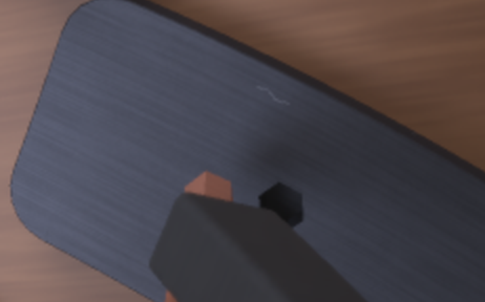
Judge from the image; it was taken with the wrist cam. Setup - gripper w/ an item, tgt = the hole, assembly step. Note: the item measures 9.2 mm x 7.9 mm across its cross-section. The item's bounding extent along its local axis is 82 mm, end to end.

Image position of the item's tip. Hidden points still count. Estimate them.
[209, 196]
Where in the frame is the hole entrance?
[281, 208]
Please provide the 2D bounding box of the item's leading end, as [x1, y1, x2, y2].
[189, 174, 230, 218]
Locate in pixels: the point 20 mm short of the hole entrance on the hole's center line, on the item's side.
[269, 237]
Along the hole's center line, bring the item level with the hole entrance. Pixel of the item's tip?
[223, 177]
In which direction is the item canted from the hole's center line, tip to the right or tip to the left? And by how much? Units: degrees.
Can't tell exactly from this view: somewhere between 18 degrees left and 21 degrees right. A closer look or another angle would help.
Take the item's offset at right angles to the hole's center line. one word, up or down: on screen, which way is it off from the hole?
up
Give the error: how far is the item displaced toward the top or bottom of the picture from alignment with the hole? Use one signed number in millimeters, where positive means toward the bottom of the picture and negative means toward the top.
-2.6 mm
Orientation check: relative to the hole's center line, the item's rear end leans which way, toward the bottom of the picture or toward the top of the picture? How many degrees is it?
Can't tell exactly from this view: somewhere between 27 degrees up and 11 degrees down. I'd look again from closer, or from another side.
